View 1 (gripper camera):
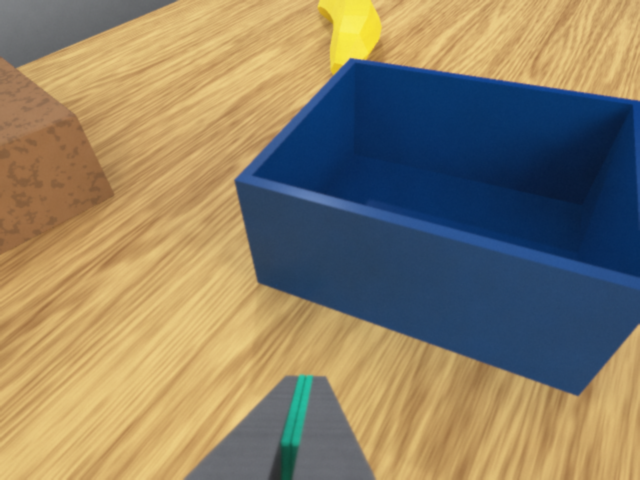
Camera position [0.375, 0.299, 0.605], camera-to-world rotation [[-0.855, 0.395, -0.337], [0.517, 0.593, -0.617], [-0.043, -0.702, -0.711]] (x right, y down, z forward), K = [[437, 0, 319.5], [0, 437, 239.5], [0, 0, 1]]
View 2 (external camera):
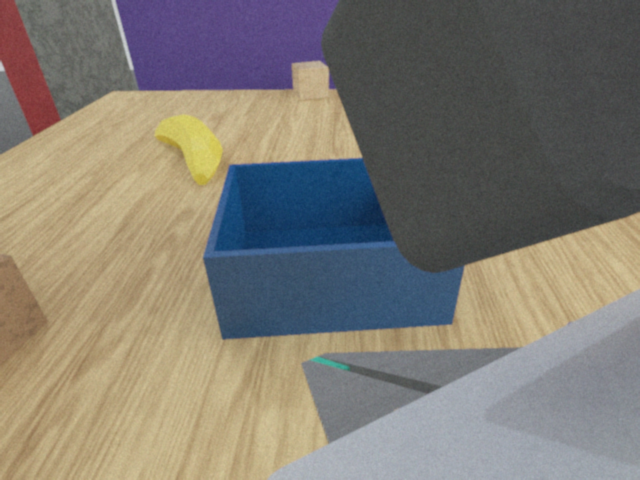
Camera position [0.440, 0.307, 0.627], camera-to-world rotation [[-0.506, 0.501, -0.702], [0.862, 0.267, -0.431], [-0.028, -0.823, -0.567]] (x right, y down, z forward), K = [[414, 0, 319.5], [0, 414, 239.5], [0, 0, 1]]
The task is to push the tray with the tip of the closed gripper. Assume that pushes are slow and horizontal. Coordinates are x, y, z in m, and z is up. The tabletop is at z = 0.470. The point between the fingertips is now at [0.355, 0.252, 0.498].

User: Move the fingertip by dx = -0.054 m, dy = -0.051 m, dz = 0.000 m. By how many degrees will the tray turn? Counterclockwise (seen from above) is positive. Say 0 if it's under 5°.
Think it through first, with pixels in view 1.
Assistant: The push goes from [306, 393] to [364, 206].
In view 1, it goes mostly up.
The center of mass is at [440, 208]. Projected to the push's height, it's at [444, 190].
The push's line passes left of the center of mass.
Pushing up, left of the center of mass, turns it clockwise.
Answer: -15
